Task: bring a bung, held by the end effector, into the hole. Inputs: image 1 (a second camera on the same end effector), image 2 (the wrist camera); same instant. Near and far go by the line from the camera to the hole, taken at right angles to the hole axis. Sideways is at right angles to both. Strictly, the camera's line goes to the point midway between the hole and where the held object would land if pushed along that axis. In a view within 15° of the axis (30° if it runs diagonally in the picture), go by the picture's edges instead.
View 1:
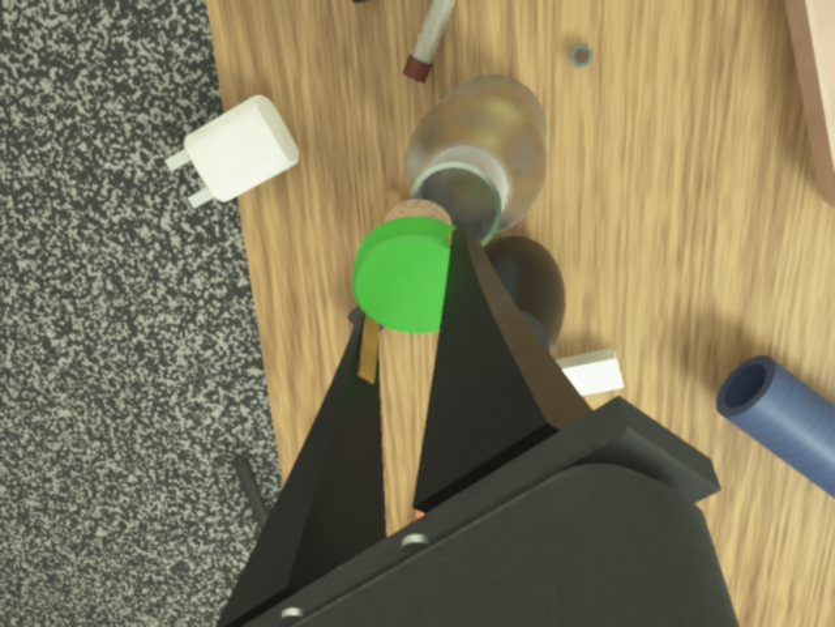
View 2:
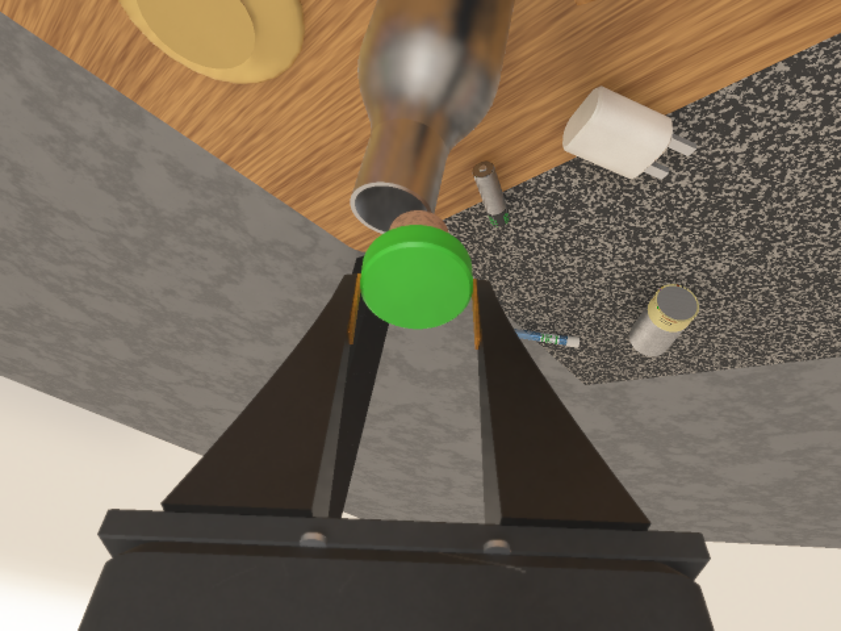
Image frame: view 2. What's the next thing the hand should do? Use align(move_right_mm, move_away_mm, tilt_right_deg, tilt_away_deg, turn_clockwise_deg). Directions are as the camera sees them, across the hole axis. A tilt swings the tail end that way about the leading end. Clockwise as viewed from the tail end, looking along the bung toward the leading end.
align(-10.8, -2.5, -6, 20, 0)
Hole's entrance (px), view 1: (454, 209)
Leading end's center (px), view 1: (417, 228)
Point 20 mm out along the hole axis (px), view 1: (445, 228)
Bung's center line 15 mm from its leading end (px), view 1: (416, 259)
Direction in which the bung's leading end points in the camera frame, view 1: [0.02, -0.67, 0.74]
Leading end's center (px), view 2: (418, 236)
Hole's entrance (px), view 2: (391, 211)
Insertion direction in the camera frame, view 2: [0.19, -0.86, 0.47]
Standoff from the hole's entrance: 5.1 mm
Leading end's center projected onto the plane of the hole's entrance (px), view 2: (421, 223)
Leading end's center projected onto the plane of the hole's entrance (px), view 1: (420, 223)

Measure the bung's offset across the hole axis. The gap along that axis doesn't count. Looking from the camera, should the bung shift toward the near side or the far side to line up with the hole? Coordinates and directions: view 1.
Near side

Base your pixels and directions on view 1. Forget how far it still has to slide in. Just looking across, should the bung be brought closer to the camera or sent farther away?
closer
